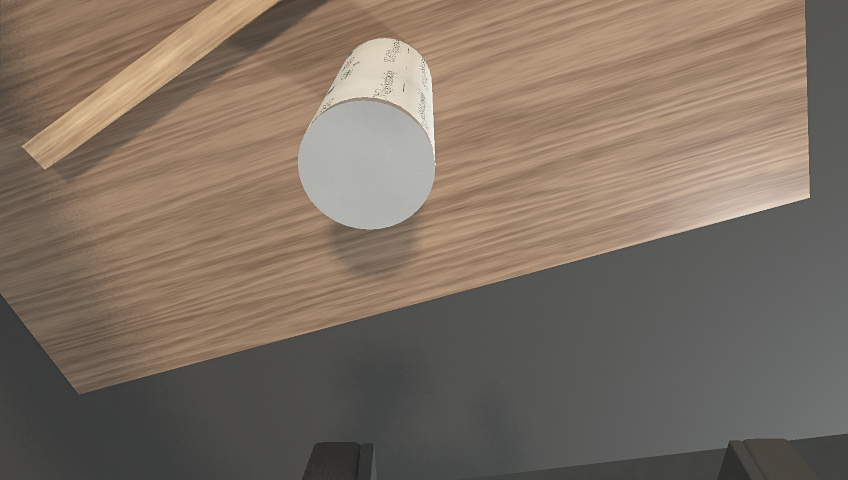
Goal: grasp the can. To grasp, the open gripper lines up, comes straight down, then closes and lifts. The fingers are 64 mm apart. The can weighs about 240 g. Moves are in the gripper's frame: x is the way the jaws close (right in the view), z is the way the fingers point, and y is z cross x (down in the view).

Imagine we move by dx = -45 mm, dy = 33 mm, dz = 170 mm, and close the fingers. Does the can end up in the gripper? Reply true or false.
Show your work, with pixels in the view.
Open fingertips: (308, 227) and (446, 226)
Their height above the table: 103 mm
Way in: clear.
Between the pads: nothing. They close 5 mm to the side of it.
Answer: false

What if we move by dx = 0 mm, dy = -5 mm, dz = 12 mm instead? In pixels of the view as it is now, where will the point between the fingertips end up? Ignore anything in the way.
(537, 413)

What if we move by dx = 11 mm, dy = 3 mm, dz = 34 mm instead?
(566, 372)
